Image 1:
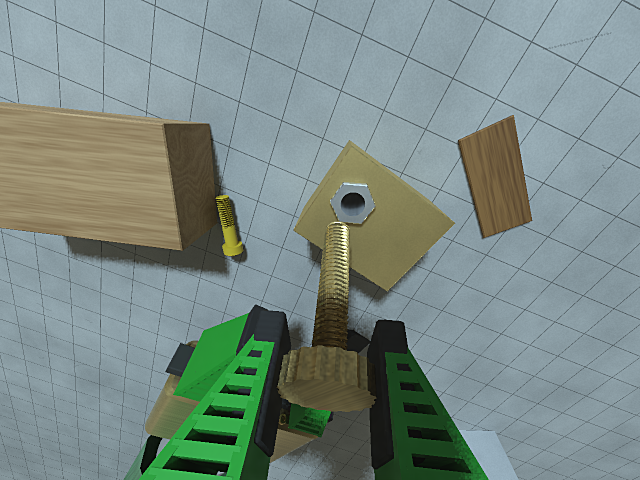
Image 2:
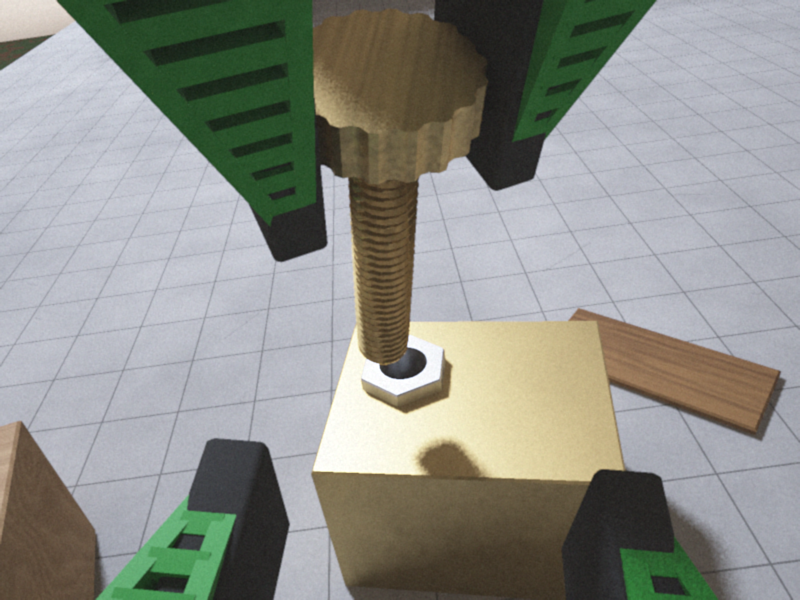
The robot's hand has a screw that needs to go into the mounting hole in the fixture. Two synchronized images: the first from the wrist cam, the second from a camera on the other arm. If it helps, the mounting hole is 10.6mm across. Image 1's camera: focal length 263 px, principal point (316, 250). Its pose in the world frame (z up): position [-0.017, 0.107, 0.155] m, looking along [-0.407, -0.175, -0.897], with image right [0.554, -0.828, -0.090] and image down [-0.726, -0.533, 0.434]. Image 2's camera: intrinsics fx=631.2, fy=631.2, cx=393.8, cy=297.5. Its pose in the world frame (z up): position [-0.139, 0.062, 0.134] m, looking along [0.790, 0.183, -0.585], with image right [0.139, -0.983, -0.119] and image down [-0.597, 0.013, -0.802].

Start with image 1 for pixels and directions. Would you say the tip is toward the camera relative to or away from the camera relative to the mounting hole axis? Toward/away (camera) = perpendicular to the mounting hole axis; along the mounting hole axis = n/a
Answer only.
away
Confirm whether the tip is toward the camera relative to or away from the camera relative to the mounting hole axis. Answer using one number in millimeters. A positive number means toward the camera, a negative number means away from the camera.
-6
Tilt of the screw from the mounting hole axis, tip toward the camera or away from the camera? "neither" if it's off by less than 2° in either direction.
toward
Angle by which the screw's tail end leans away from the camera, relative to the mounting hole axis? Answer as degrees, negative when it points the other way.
19
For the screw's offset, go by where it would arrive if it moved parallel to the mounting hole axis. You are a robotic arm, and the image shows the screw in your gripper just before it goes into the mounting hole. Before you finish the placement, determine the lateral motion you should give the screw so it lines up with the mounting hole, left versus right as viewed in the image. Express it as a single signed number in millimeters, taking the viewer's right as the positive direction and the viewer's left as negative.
+7 mm
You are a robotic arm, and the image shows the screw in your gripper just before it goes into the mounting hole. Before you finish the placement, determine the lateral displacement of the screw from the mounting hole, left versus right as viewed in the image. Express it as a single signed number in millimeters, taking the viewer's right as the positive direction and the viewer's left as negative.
-7 mm
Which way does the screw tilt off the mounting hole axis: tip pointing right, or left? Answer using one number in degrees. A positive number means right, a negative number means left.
2
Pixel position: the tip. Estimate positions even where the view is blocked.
(337, 230)
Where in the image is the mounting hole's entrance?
(352, 204)
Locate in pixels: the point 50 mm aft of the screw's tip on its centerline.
(328, 353)
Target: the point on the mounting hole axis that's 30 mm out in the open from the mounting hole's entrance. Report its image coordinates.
(355, 229)
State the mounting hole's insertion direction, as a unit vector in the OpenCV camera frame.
[0.09, -0.43, 0.90]
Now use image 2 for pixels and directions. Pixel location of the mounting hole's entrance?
(402, 362)
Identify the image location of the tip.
(383, 343)
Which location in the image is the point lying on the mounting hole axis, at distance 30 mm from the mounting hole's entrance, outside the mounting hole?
(385, 244)
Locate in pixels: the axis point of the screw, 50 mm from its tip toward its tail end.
(383, 137)
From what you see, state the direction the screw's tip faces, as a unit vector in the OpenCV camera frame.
[-0.02, 0.59, 0.81]
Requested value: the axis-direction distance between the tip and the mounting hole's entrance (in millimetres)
13 mm
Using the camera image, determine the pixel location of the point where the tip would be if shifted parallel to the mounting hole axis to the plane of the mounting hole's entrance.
(391, 393)
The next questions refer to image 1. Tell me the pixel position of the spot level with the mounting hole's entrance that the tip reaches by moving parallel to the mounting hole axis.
(338, 219)
